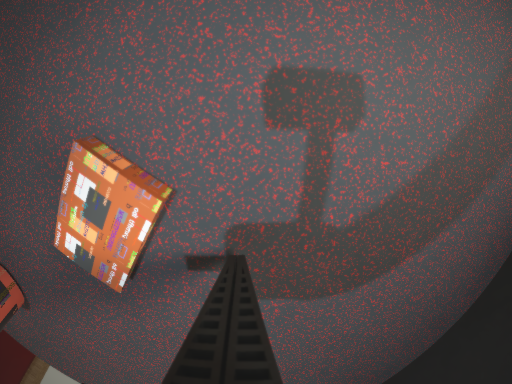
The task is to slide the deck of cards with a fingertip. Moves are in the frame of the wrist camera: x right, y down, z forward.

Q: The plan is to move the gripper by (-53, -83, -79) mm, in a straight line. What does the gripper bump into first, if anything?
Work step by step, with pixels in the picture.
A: Path of the gripper's tip: (237, 258) to (83, 81)
Height above the table: 9 mm to 52 mm
Nothing is in the way.
Answer: Nothing
